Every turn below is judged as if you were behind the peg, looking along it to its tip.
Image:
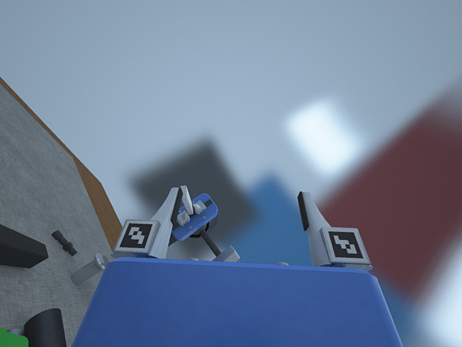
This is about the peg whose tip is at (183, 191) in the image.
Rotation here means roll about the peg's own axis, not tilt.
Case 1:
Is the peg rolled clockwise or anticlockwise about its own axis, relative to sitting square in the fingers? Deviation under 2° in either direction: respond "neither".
anticlockwise
